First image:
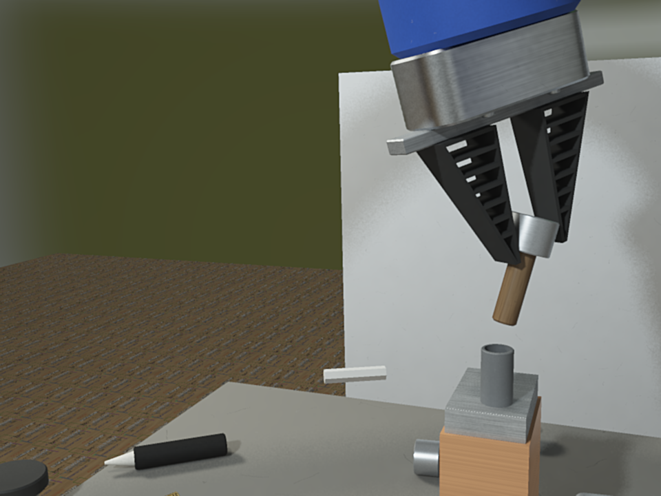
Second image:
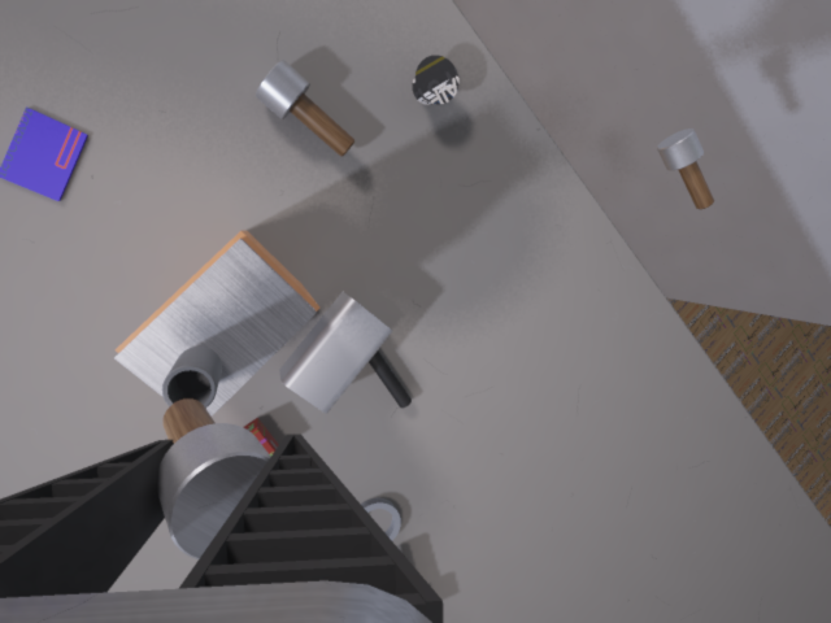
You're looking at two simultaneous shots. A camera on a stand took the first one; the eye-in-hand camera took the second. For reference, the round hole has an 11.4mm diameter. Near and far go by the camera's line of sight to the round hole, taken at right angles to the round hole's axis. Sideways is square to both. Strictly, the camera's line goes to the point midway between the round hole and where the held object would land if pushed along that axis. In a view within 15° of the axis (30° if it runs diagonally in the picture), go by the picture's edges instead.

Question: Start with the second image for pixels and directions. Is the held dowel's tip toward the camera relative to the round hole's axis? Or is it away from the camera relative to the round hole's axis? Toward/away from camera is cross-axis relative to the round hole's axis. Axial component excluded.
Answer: away
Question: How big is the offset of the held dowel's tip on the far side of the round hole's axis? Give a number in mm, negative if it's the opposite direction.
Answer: 3.2
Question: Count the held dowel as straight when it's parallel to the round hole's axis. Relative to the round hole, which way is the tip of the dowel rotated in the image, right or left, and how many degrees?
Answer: Left, 16 degrees
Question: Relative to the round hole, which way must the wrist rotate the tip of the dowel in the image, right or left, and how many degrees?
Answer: Right, 16 degrees
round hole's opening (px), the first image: (497, 348)
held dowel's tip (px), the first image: (503, 322)
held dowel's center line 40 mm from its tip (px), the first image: (529, 232)
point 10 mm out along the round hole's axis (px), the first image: (497, 326)
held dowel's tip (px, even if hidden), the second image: (185, 417)
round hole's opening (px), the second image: (189, 389)
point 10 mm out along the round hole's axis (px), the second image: (184, 401)
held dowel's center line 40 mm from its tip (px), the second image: (222, 490)
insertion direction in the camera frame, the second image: [-0.29, -0.15, 0.95]
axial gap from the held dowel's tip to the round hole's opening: 12.6 mm
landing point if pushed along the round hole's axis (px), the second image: (191, 402)
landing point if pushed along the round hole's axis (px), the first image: (503, 350)
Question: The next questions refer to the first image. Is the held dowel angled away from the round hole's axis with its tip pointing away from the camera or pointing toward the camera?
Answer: toward
